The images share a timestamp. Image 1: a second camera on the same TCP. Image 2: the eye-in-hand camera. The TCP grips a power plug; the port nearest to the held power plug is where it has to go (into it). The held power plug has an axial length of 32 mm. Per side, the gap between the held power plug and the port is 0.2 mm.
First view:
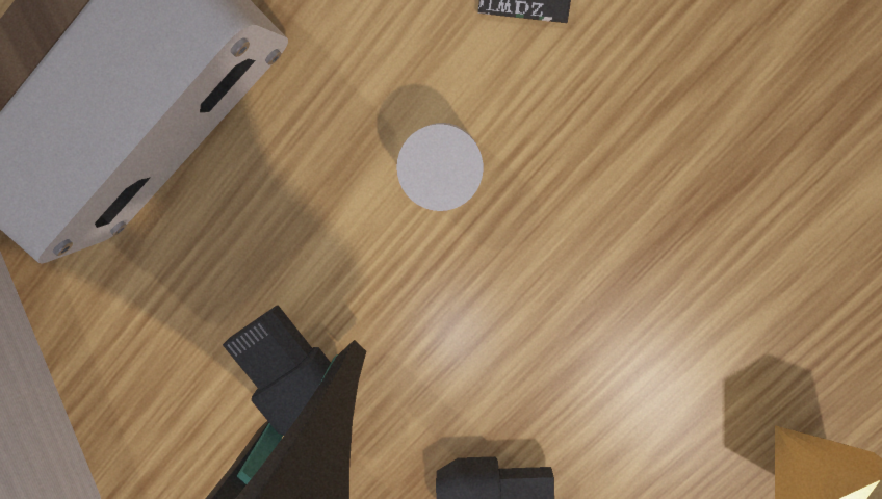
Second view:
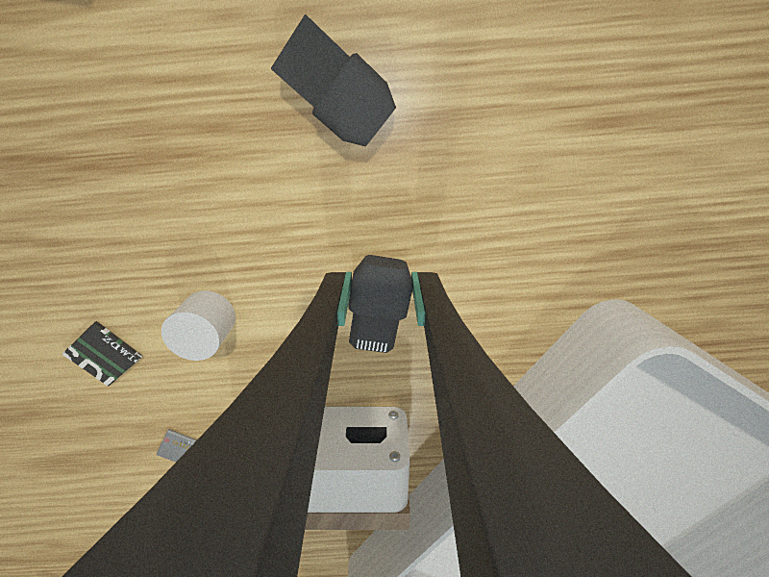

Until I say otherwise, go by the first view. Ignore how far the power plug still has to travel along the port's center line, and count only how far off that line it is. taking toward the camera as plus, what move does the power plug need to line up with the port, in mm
+3 mm

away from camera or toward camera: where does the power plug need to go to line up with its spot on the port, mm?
toward camera, 3 mm

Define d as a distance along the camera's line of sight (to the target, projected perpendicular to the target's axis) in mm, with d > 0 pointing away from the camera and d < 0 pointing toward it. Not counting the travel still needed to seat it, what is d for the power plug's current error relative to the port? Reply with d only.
3

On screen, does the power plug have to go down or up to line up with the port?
Up

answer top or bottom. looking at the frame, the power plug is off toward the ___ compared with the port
bottom

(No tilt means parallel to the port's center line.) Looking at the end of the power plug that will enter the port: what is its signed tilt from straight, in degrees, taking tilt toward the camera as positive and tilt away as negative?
5°

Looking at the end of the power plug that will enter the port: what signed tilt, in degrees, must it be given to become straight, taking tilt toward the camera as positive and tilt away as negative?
-5°

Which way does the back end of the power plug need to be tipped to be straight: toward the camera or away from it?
The back end needs to be tipped toward the camera.

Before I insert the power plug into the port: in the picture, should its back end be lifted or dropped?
Lifted
